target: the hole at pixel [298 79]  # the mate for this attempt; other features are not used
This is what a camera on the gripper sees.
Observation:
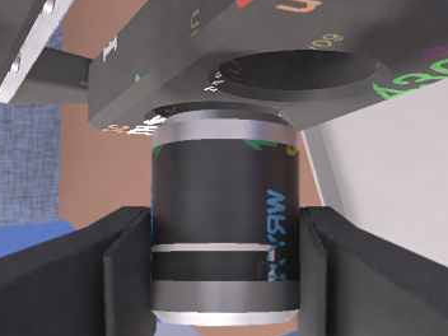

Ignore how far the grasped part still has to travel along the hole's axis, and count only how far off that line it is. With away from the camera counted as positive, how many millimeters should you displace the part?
6.9 mm
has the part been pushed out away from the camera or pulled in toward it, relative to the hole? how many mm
pulled in toward the camera, 6.9 mm
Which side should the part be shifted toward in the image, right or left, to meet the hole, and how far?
Right, 13.2 mm
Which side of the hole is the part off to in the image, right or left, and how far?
Left, 13.2 mm
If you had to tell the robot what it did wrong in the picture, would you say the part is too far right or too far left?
I'd say it's too far left.
